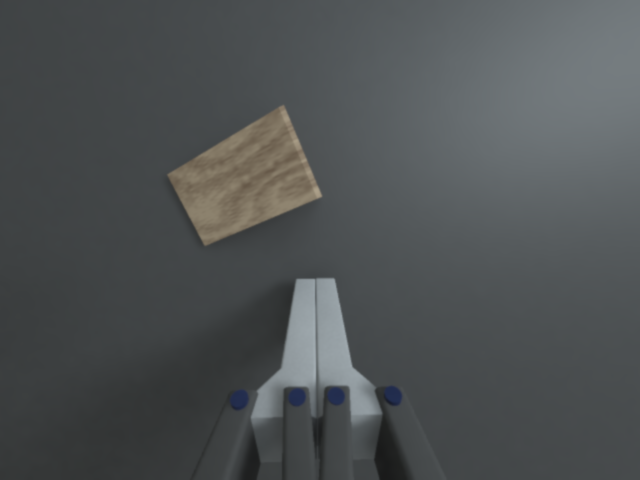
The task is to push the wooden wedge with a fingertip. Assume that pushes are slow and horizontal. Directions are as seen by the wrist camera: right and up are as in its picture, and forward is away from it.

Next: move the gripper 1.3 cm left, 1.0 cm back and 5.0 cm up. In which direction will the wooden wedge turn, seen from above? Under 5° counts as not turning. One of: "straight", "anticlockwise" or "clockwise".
anticlockwise

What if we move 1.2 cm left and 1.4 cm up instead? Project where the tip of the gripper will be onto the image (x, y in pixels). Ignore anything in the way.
(291, 270)

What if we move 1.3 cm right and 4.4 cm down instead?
(341, 387)
